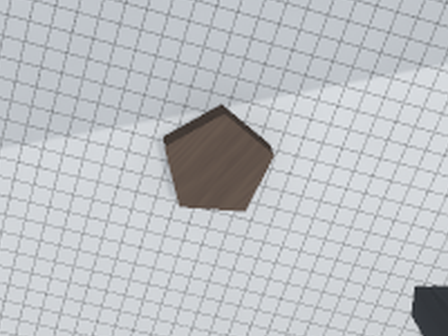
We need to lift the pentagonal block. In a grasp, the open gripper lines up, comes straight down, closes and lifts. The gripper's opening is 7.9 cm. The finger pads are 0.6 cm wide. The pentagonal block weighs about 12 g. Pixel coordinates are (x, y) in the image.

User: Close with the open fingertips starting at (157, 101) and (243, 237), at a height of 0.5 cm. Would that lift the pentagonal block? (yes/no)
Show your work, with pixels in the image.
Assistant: Way in: clear.
The fingers overlap it by 0.8 cm from their tips.
Width at the pads: 4.1 cm
Once gripped, the pads press on it about 20° from head-on.
Weight: about 12 g
Center of mass: (216, 161), 0.8 cm horizontally from the middle of where it's gripped
The pads can hold that.
Answer: yes
